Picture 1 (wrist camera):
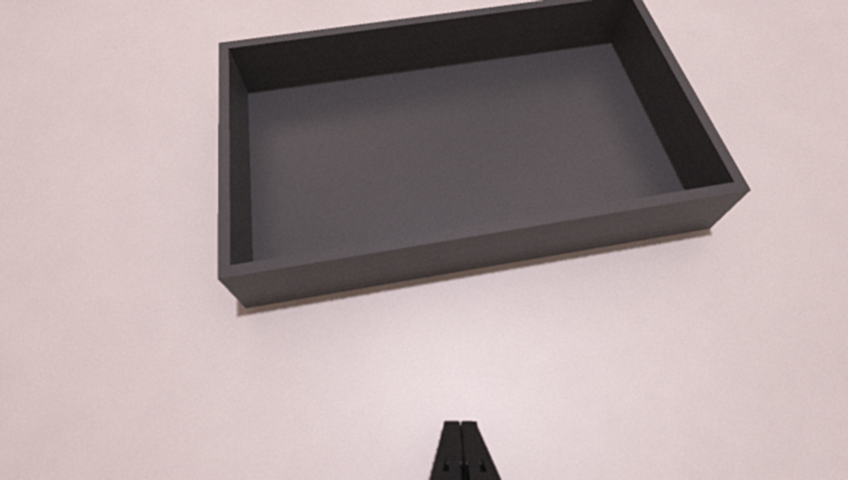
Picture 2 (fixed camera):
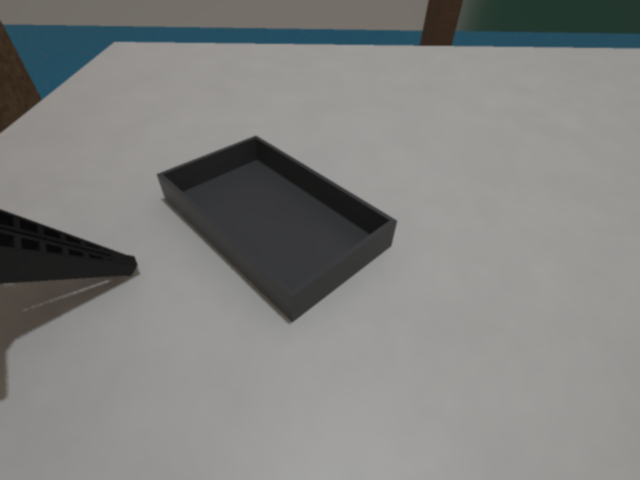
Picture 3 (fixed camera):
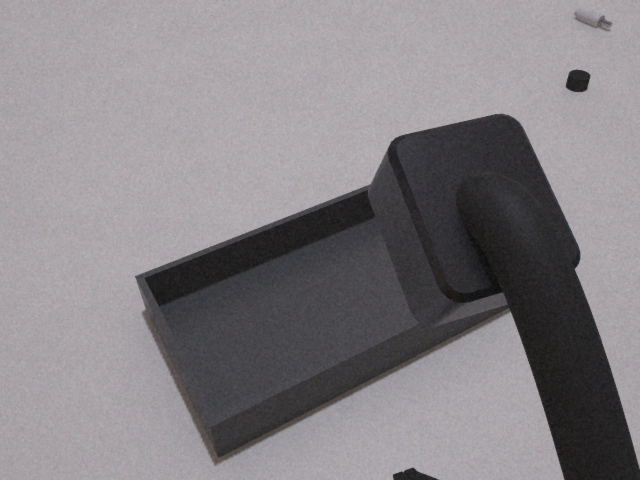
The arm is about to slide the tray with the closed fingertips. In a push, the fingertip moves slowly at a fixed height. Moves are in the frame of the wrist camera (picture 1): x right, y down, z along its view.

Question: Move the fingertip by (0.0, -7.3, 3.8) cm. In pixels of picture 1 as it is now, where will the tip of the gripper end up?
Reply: (453, 207)

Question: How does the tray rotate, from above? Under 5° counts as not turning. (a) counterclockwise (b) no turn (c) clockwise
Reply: b

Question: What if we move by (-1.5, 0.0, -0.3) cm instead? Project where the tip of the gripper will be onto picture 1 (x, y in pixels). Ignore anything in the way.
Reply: (410, 438)

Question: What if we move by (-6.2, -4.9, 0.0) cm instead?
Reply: (261, 277)

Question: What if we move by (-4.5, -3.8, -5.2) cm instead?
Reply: (260, 349)
